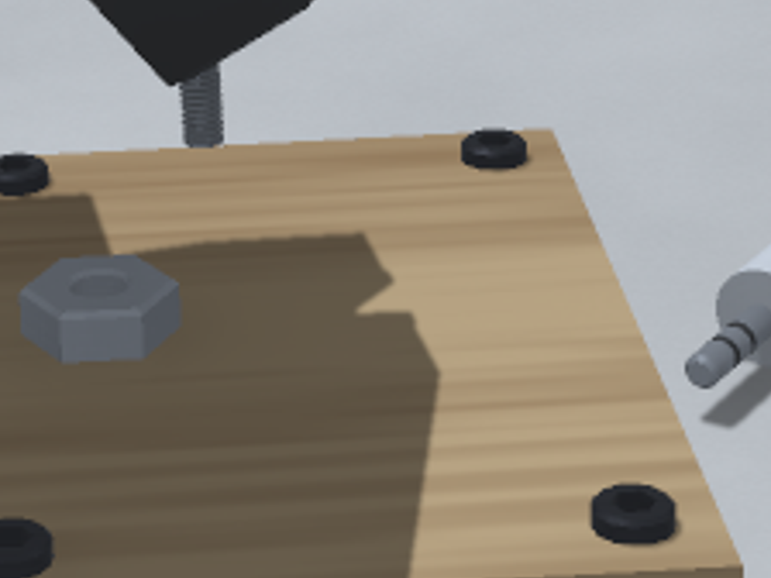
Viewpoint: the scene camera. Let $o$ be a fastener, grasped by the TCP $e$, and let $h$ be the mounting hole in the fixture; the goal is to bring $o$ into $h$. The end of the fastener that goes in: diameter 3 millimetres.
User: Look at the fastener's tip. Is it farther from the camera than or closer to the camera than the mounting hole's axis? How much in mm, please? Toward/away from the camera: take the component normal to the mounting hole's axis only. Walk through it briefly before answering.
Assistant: Bottom at [203, 142], mounting hole at [98, 282]
Gap along the axis ≈ 8.5 mm
Pushed straight in, it lands at [208, 254]
Its miss has a component of 23.8 px farther from the camera
Scale that way ≈ 5.98 px/mm
Offset = 23.8 / 5.98 = 4.0 mm
=> farther, 4.0 mm
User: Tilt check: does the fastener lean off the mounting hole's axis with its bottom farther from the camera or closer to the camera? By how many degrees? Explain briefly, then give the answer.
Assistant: Bottom at [203, 142]
10 mm back along its center line: [195, 4]
If it were straight, that would be at [198, 8]
The difference has a component of 5.4 px farther from the camera
At about 4.91 px/mm, that's 5.4 / 4.91 = 1.1 mm
Its upper end leans asin(1.1 / 10) = 6° that way, so its bottom points closer to the camera
=> closer, 6 degrees
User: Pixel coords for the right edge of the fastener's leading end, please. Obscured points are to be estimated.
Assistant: [225, 141]
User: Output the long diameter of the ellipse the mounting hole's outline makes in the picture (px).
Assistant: 58 px
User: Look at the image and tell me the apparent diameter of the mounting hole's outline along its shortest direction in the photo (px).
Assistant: 25 px
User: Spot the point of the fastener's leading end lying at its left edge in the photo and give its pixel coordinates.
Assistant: [182, 144]
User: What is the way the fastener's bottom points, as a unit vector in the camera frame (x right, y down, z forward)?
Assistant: [0.06, 0.97, 0.24]
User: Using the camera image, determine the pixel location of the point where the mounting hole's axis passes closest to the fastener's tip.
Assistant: [93, 169]
